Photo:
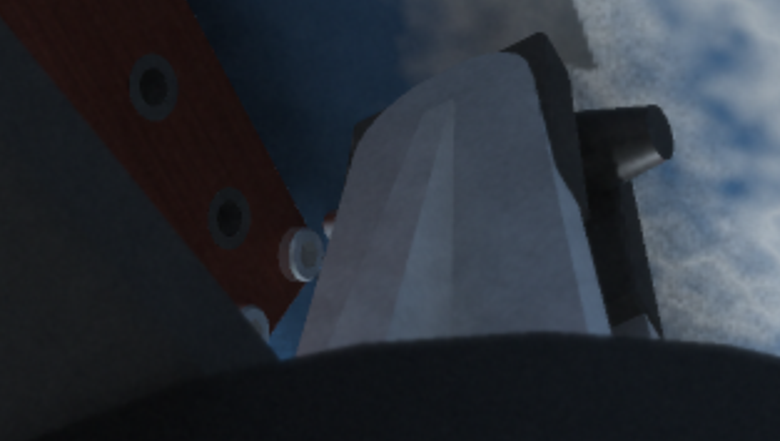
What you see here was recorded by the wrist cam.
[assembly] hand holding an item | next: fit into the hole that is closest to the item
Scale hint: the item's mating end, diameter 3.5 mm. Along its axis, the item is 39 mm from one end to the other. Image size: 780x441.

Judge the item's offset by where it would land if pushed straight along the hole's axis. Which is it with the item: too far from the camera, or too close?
Too far from the camera, 2.3 mm.
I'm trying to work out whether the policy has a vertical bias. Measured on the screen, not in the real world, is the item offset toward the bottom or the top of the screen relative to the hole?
Bottom
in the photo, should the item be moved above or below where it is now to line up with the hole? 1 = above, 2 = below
1
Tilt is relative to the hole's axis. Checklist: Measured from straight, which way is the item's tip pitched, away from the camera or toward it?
The tip is pitched 2.7° away from the camera.
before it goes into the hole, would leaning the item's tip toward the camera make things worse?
no
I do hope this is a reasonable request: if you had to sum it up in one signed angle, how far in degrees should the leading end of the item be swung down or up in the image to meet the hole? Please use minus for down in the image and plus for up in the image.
+12.9°
